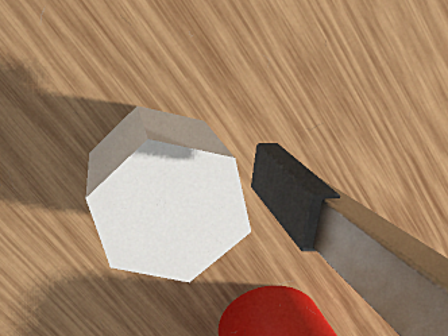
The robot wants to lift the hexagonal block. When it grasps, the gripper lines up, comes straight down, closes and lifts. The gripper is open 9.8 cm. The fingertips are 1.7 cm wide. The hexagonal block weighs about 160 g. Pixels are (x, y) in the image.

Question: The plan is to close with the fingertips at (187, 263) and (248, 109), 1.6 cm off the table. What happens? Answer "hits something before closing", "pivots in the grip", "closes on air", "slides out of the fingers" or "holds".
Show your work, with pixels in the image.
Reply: Way in: clear.
The fingers overlap it by 2.8 cm from their tips.
They meet a corner or a slope.
That's too steep for friction to hold.
Answer: slides out of the fingers
